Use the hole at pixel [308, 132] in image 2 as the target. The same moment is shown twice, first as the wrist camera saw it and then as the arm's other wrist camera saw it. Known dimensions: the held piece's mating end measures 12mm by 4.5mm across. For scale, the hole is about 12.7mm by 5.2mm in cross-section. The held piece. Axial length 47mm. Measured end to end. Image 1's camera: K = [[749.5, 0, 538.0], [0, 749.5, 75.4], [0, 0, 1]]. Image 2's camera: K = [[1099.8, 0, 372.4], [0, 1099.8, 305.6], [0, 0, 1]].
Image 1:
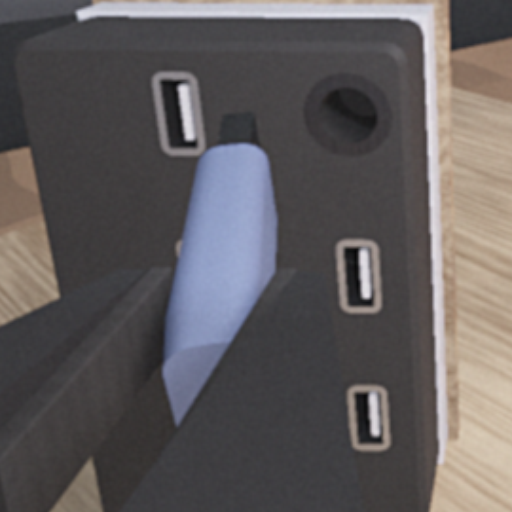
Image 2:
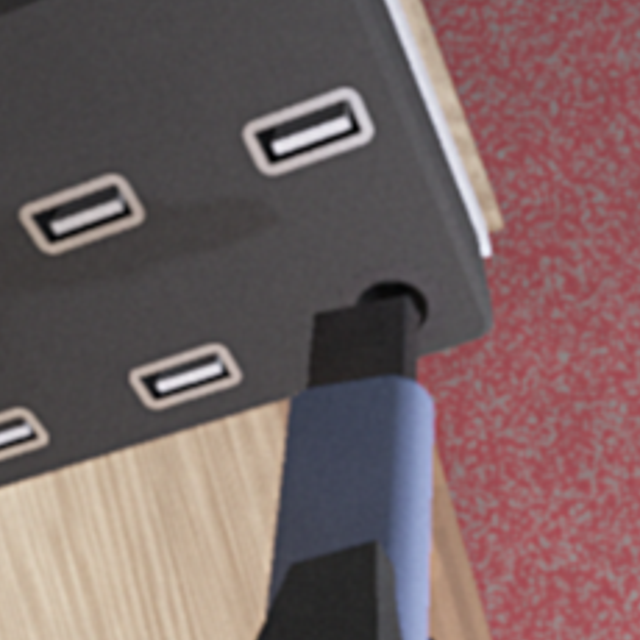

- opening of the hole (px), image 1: [179, 114]
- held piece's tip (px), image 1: [244, 146]
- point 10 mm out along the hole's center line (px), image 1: [150, 135]
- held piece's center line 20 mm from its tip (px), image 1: [234, 229]
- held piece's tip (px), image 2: [366, 313]
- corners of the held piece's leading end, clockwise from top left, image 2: [312, 311], [407, 294], [420, 315], [327, 332]
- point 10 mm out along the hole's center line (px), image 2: [305, 172]
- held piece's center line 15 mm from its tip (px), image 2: [358, 424]
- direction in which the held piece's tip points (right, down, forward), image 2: [0.05, -0.81, 0.58]
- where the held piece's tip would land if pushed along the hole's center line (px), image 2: [364, 241]
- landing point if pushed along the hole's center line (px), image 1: [279, 111]
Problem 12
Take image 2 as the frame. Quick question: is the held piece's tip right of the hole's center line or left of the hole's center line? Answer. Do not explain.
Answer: right
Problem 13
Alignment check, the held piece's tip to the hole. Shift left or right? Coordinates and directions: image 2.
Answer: left
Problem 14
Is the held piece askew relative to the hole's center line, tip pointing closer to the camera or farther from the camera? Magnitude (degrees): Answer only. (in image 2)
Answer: 19 degrees closer
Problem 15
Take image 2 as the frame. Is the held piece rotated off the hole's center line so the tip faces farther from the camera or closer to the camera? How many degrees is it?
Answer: 19 degrees closer
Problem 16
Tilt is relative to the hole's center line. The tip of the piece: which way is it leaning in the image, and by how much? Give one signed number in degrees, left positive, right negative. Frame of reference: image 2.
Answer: -3°
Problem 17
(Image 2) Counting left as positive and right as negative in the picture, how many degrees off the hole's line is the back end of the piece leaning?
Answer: 3°
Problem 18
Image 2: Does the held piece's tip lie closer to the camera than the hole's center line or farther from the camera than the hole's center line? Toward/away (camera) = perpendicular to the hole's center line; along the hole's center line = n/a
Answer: farther
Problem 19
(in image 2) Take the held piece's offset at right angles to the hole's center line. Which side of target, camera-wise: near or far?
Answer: Far.
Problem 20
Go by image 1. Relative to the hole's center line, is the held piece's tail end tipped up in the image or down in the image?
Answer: down
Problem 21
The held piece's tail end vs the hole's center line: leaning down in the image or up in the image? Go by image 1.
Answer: down
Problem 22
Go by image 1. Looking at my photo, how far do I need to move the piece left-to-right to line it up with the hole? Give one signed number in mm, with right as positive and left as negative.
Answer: -17 mm
